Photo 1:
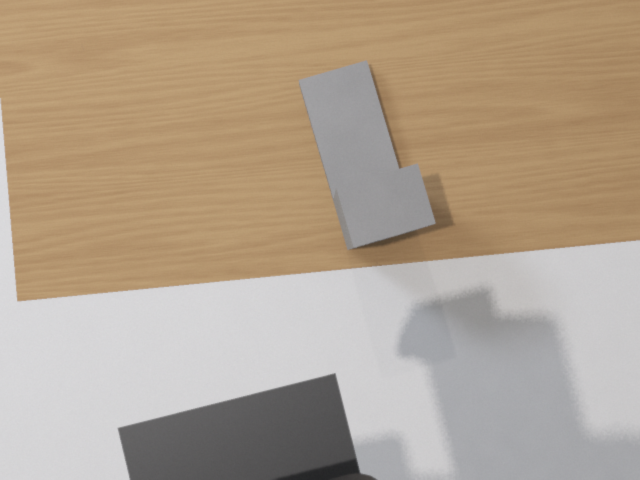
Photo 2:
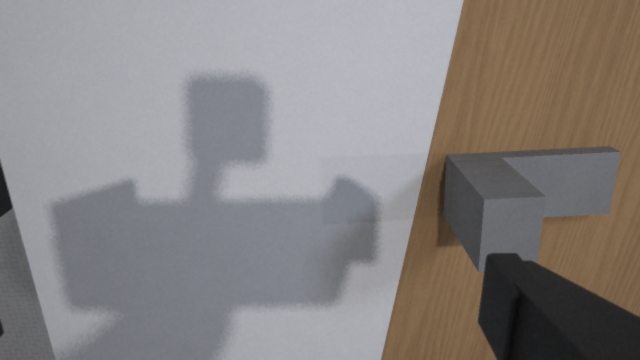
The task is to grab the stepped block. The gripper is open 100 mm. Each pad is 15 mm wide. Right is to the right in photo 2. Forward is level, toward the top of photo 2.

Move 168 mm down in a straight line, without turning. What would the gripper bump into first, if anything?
Nothing
